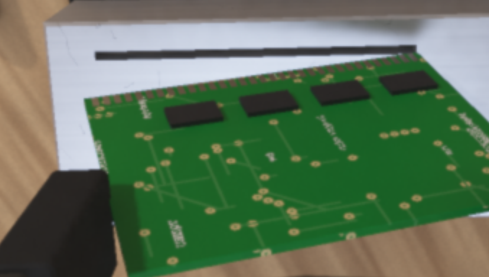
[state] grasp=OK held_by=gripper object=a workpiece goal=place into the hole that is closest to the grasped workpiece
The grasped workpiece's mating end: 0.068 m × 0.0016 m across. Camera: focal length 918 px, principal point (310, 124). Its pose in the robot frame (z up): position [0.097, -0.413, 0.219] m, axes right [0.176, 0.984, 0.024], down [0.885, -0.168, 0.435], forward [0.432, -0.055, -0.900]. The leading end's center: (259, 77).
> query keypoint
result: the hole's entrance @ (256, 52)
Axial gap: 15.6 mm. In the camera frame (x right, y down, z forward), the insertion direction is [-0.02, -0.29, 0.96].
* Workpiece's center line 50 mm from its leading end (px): (348, 217)
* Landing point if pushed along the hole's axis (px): (261, 60)
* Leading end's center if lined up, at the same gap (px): (253, 69)
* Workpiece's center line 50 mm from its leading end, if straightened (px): (248, 159)
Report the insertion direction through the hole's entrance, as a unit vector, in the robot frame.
[0.16, -0.03, -0.99]
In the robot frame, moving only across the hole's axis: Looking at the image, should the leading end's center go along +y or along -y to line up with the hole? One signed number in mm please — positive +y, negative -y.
-0.8
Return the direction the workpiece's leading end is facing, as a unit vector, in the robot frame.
[-0.11, -0.28, -0.95]
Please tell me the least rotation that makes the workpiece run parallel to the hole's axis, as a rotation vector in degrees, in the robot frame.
[15, -15, 3]
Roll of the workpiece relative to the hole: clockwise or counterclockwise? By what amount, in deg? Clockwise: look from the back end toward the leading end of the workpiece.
Counterclockwise, 1°
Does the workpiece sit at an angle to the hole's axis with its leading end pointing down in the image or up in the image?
Up
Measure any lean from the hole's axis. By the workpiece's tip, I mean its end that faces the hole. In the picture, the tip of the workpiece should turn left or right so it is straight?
right
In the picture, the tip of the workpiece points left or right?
left
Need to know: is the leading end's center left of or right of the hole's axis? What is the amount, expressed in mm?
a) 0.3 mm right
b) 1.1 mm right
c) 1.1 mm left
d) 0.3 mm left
b
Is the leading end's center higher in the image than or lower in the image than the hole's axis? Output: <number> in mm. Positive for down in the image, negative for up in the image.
1.6
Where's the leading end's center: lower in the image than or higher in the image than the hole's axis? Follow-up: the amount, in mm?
Lower, 1.6 mm
